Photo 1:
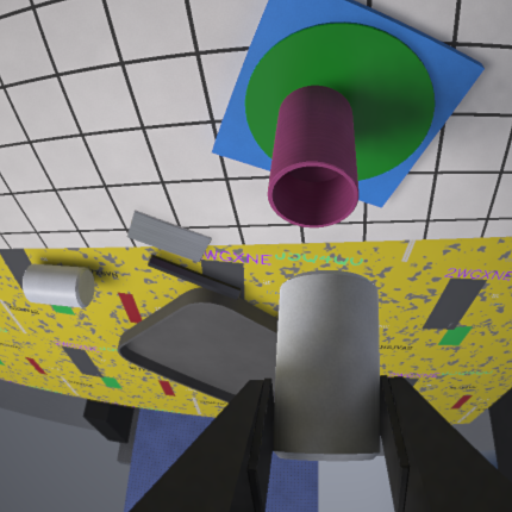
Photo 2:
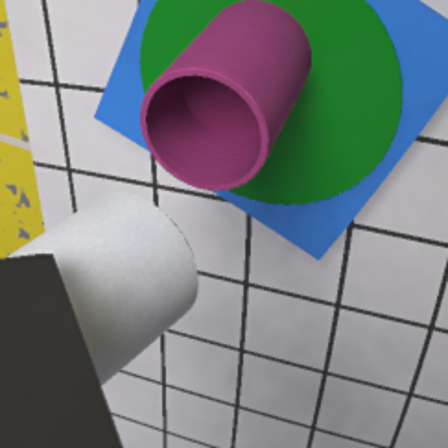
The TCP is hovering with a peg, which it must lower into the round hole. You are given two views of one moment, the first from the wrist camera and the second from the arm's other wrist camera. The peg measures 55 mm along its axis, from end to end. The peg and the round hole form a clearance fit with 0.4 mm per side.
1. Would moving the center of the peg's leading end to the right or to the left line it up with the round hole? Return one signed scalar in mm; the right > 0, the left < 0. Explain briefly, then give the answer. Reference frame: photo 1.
Tip at [329, 285], round hole at [313, 197]
Gap along the axis ≈ 43.8 mm
Pushed straight in, it lands at [328, 192]
Its miss has a component of 15.4 px to the right
Scale that way ≈ 2.58 px/mm
Offset = 15.4 / 2.58 = 6.0 mm
Answer: -6.0

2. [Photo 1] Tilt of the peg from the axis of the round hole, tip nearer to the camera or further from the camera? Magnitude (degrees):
Nearer, 15°

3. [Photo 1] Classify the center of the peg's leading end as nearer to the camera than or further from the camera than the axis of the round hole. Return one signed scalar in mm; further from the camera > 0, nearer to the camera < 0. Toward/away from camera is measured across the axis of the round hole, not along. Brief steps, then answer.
Photo 1: tip at [329, 285], round hole at [313, 197]
Photo 2: tip at [146, 252], round hole at [202, 132]
Let g be the gap along the axis, d the offset away from photo 1's camera, and s the offset to the right in photo 1
s ≈ 6.0 mm
In photo 1 it looks 28.0 mm out along the axis: 0.69 g + 0.72 d - 0.02 s = 28.0
In photo 2 it looks 5.6 mm across the axis (right is positive): -0.87 d + 0.49 s = 5.6
Solving: g = 43.9 mm, d = -3.1 mm
Answer: -3.1

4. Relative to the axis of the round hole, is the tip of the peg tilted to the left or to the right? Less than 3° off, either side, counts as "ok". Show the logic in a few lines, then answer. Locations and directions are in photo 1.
Tip at [329, 285]
50 mm back along its center line: [326, 444]
If it were straight, that would be at [330, 437]
The difference has a component of 2.9 px to the left
At about 3.6 px/mm, that's 2.9 / 3.6 = 0.8 mm
Its tail end leans asin(0.8 / 50) = 1° that way, so its tip points to the right
Answer: ok
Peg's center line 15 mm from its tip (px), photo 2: [99, 288]
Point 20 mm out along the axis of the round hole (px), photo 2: [174, 171]
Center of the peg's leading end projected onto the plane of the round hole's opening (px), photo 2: [212, 154]

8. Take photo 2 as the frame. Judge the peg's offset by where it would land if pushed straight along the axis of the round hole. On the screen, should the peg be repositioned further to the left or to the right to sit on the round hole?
It should be repositioned further to the left.

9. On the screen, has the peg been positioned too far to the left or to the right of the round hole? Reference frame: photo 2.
It has been positioned too far to the right.
